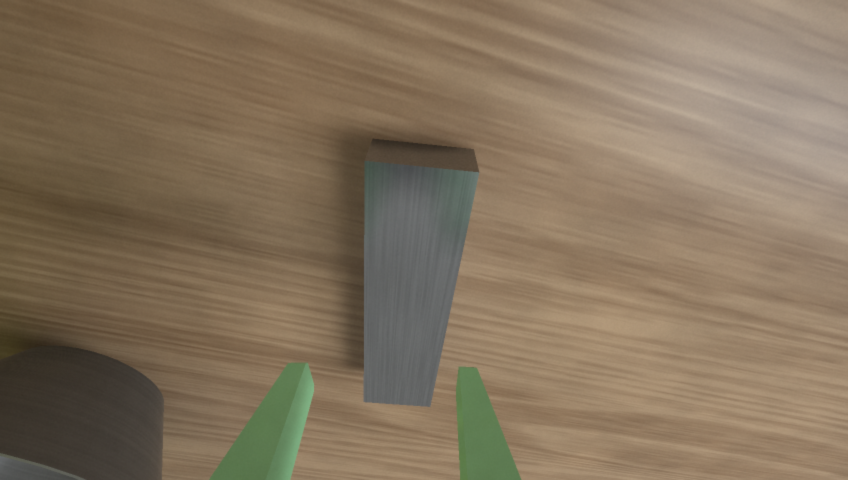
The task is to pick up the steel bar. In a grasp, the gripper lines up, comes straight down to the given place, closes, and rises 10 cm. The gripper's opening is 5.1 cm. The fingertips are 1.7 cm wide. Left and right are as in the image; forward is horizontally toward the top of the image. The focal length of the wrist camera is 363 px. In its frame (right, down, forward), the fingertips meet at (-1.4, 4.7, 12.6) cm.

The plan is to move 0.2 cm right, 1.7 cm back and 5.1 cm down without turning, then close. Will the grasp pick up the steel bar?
Yes
